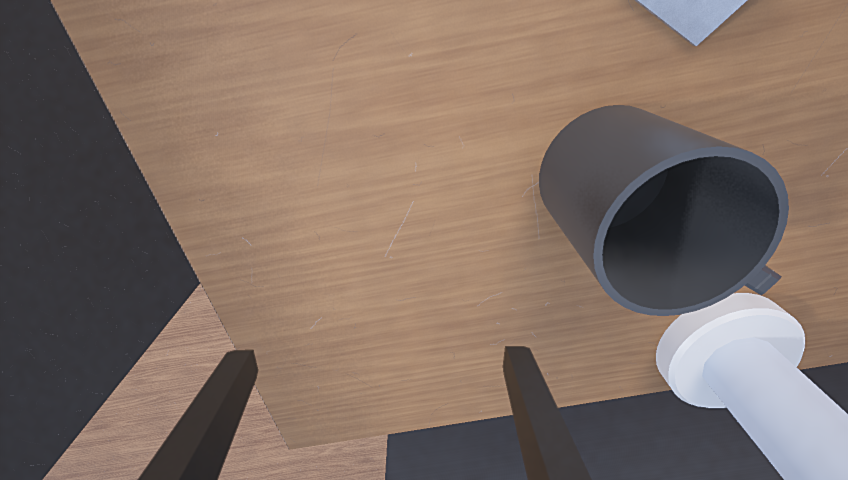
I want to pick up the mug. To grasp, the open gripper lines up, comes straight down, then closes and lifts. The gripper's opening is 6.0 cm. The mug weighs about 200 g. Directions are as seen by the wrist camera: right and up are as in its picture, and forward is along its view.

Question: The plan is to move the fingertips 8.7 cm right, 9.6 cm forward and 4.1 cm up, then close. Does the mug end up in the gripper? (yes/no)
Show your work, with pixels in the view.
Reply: Open fingertips: (523, 213) and (650, 212)
Their height above the table: 5.1 cm
Way in: clear.
The fingers overlap it by 3.3 cm from their tips.
Width at the pads: 0.4 cm
Once gripped, the pads press on it head-on.
Weight: about 200 g
Center of mass: (642, 201), 4.1 cm horizontally from the middle of where it's gripped
The pads can hold that.
Answer: yes

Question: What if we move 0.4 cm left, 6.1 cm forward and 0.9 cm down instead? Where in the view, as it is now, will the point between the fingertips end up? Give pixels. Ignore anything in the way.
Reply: (385, 337)

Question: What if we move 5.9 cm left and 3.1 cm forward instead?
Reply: (203, 331)

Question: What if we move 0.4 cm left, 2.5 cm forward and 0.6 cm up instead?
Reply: (375, 316)

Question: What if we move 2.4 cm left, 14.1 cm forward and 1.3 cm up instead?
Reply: (363, 266)
